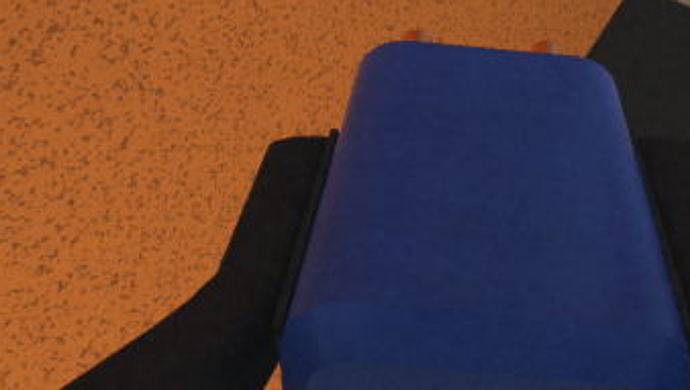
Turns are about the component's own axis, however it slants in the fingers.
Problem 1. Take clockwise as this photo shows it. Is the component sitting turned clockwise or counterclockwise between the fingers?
Clockwise

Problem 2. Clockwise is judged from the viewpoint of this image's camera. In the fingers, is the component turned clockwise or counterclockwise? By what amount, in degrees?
6° clockwise

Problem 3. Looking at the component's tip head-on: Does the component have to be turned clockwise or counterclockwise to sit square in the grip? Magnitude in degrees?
6° clockwise
